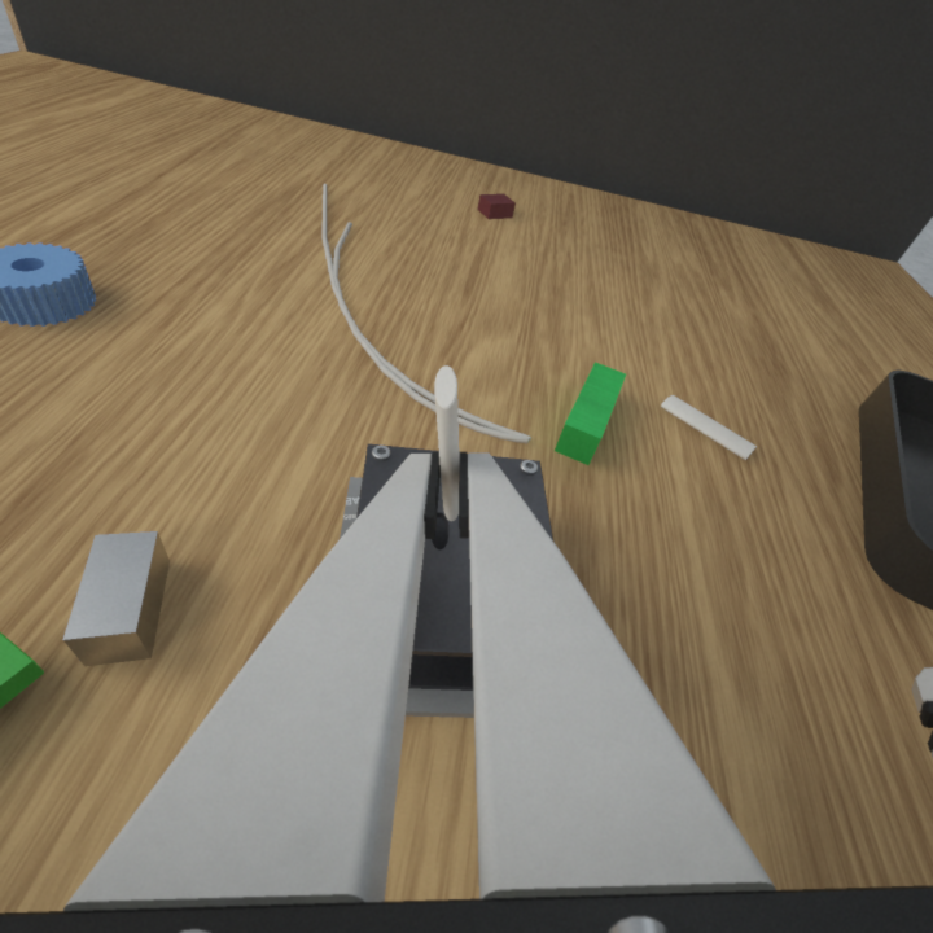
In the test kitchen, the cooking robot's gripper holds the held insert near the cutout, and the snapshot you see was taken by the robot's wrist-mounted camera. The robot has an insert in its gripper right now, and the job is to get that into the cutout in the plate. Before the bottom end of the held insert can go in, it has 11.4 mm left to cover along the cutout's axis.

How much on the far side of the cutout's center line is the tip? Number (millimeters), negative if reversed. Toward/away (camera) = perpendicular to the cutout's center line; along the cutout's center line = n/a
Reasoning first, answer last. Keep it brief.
Tip at (451, 502), cutout at (439, 530)
Gap along the axis ≈ 11.4 mm
Pushed straight in, it lands at (446, 523)
Its miss has a component of 8.1 px to the far side
Scale that way ≈ 2.42 px/mm
Offset = 8.1 / 2.42 = 3.3 mm
Answer: +3.3
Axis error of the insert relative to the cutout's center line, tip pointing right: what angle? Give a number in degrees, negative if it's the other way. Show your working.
Tip at (451, 502)
50 mm back along its center line: (446, 391)
If it were straight, that would be at (480, 376)
The difference has a component of 29.8 px left
At about 4.05 px/mm, that's 29.8 / 4.05 = 7.4 mm
Its upper end leans asin(7.4 / 50) = 9° that way, so its tip points right
Answer: +9
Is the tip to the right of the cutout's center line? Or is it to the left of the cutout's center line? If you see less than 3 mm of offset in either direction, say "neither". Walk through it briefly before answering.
Tip at (451, 502), cutout at (439, 530)
Gap along the axis ≈ 11.4 mm
Pushed straight in, it lands at (446, 523)
Its miss has a component of 5.4 px right
Scale that way ≈ 3.02 px/mm
Offset = 5.4 / 3.02 = 1.8 mm
Answer: neither
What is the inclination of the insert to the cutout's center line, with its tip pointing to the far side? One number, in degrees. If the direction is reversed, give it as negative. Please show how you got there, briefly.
If it were straight, the insert would be seen about 40° from end-on
It's seen about 32° from end-on
Its upper end leans 40 - 32 = 8° to the near side, so its tip points to the far side
Answer: +8
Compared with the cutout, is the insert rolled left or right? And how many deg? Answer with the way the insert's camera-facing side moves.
0 degrees
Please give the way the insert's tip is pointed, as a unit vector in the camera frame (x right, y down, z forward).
[-0.01, 0.60, 0.80]
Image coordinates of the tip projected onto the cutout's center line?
(444, 508)
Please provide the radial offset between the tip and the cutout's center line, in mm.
3.8
